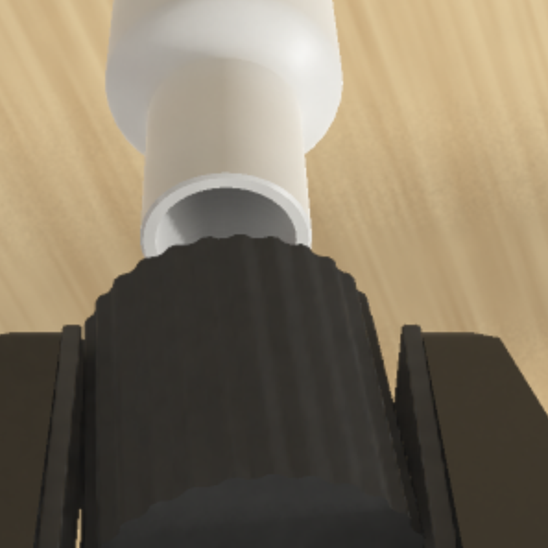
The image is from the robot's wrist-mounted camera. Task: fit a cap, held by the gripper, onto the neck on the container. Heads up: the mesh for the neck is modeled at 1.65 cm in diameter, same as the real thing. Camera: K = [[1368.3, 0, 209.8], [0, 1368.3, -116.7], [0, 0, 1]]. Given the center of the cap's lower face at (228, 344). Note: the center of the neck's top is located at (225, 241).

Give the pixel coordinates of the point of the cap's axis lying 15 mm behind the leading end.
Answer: (247, 505)
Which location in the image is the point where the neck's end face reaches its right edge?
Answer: (312, 240)
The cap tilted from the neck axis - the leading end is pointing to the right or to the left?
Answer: Left
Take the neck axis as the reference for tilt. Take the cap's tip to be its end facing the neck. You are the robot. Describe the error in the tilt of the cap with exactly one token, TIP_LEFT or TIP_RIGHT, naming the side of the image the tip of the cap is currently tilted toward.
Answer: TIP_LEFT
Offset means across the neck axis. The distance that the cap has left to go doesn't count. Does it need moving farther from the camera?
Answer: Yes.
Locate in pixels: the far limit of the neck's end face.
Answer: (226, 303)
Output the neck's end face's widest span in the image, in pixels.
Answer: 172 px
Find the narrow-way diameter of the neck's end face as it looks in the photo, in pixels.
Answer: 127 px
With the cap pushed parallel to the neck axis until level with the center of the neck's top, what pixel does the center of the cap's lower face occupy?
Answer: (225, 193)
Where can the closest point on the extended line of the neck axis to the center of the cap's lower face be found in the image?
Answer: (228, 394)
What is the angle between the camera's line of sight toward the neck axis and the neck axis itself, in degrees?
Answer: 44°
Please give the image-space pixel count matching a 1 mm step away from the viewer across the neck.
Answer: 7.8
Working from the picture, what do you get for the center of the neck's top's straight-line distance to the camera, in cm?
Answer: 13.5 cm
